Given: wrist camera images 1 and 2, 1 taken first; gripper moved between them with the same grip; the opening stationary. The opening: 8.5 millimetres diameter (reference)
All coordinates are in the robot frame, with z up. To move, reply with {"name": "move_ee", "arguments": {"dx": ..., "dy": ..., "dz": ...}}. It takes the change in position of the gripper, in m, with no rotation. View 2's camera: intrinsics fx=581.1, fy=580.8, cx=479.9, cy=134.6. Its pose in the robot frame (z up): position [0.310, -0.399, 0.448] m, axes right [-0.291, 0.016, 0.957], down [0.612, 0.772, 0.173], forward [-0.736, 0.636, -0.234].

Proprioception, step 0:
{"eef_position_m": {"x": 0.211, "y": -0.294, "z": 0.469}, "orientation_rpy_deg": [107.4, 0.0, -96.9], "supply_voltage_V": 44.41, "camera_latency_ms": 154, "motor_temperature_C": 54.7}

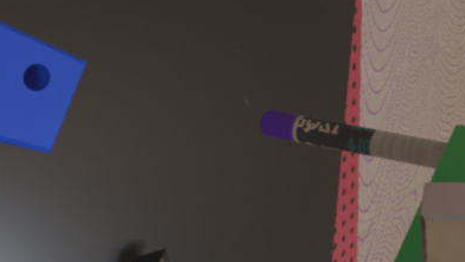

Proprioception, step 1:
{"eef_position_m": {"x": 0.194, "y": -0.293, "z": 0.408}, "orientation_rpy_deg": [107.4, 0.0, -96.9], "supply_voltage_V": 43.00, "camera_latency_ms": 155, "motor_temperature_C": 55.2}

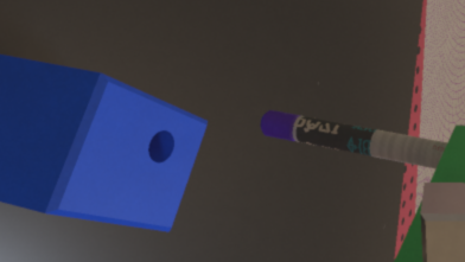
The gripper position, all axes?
{"x": 0.194, "y": -0.293, "z": 0.408}
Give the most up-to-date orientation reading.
[107.4, 0.0, -96.9]
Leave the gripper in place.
{"name": "move_ee", "arguments": {"dx": 0.000, "dy": 0.000, "dz": 0.000}}
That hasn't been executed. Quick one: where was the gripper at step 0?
{"x": 0.211, "y": -0.294, "z": 0.469}
